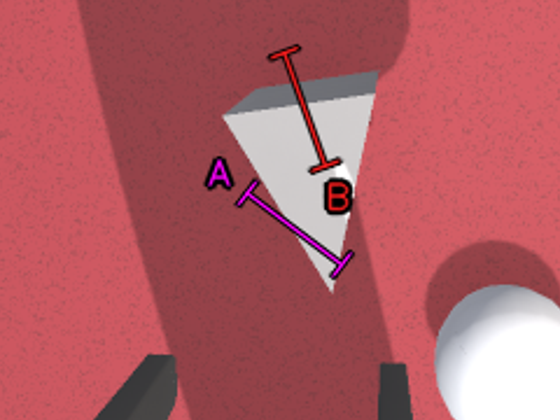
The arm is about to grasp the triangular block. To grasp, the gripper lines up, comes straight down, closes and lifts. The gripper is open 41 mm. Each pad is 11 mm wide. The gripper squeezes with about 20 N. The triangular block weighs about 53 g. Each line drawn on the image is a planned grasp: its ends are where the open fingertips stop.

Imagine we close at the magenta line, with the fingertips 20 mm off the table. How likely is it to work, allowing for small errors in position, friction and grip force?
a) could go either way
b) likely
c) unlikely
b
